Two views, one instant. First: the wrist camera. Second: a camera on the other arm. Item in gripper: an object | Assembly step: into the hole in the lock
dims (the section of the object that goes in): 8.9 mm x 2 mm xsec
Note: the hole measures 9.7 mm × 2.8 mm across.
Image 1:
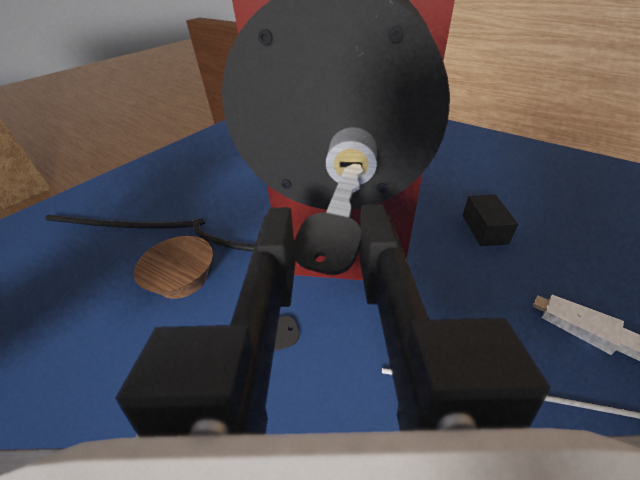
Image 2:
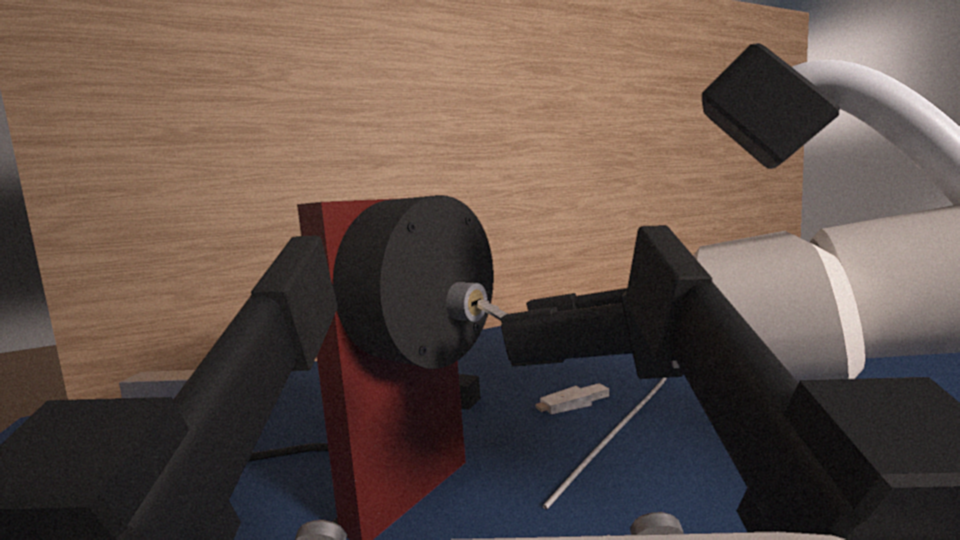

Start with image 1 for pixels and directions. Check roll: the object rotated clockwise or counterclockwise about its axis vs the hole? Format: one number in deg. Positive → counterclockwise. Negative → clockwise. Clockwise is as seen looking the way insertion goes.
2
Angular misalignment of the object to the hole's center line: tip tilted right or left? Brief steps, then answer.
Tip at (357, 166)
50 mm back along its center line: (316, 269)
If it were straight, that would be at (347, 250)
The difference has a component of 29.8 px left
At about 3.05 px/mm, that's 29.8 / 3.05 = 9.8 mm
Its tail end leans asin(9.8 / 50) = 11° that way, so its tip points right
=> Right
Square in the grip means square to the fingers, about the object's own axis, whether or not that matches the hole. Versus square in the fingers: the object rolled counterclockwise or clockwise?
Counterclockwise
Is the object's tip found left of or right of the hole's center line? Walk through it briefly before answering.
Tip at (357, 166), hole at (350, 164)
Gap along the axis ≈ 0.7 mm
Pushed straight in, it lands at (357, 165)
Its miss has a component of 6.6 px right
Scale that way ≈ 2.38 px/mm
Offset = 6.6 / 2.38 = 2.8 mm
=> Right
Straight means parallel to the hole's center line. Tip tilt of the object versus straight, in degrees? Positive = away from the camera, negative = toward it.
-18°
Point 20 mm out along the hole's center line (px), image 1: (346, 192)
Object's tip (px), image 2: (480, 301)
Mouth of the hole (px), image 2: (476, 302)
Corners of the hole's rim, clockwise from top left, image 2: (470, 301), (480, 298), (481, 303), (471, 306)
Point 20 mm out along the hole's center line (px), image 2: (506, 305)
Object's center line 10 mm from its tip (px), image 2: (491, 308)
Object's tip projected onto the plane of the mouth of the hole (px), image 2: (478, 301)
